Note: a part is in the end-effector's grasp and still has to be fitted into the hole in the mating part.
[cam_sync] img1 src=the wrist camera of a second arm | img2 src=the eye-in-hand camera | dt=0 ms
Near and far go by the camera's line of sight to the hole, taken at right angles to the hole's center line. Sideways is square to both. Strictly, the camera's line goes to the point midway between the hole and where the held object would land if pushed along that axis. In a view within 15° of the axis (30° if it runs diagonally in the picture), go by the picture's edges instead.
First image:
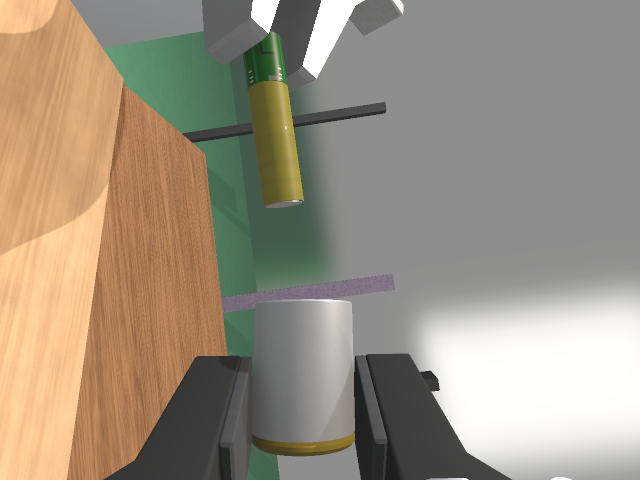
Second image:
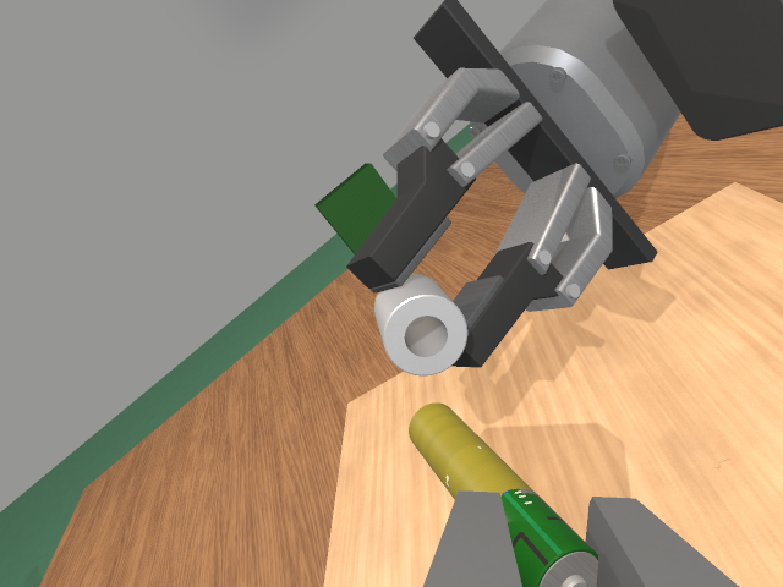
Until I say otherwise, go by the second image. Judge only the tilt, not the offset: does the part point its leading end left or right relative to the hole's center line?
Left
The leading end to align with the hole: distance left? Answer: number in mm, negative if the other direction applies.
-7.3
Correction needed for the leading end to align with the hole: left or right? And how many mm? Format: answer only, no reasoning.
7.3 mm right
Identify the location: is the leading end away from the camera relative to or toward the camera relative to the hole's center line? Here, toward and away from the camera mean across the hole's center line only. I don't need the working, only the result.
Away
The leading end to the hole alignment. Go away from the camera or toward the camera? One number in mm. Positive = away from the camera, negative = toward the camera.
-8.1
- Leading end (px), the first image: (284, 204)
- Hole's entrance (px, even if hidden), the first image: (303, 302)
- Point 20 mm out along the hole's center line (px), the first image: (303, 216)
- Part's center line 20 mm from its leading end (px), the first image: (273, 129)
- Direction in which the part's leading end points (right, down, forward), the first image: [0.14, 0.99, -0.04]
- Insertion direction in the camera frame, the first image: [0.01, 0.98, -0.21]
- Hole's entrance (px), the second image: (426, 336)
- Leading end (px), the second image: (431, 425)
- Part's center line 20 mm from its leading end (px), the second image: (478, 479)
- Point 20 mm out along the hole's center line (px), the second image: (443, 367)
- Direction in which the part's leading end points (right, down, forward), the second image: [-0.33, -0.22, 0.92]
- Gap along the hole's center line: 25.8 mm
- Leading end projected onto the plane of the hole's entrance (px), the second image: (412, 375)
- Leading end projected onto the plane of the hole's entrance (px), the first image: (283, 305)
